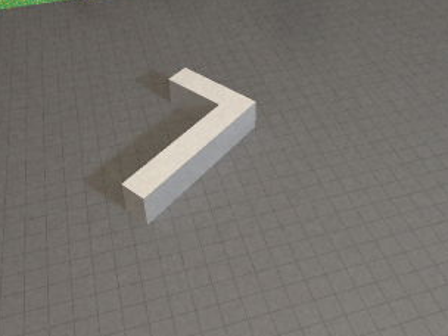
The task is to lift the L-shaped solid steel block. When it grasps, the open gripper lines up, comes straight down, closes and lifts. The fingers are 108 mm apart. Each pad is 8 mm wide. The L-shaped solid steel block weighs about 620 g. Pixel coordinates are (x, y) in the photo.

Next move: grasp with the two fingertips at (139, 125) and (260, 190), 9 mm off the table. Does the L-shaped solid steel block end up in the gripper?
Yes.
